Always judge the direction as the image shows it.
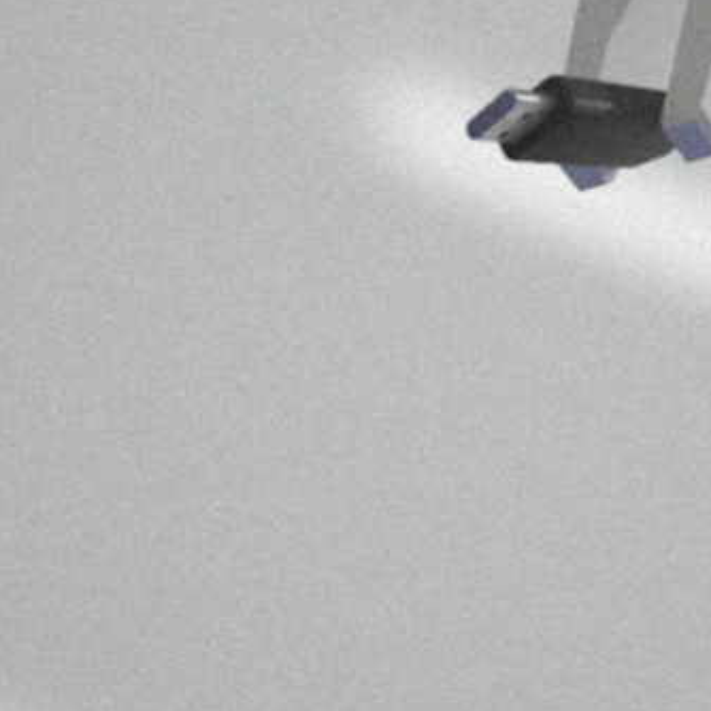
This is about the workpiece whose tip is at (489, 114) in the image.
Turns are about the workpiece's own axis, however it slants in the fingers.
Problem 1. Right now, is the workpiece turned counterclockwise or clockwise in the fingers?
Counterclockwise

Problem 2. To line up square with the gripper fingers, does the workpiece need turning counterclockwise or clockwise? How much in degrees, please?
Clockwise, 18.5°
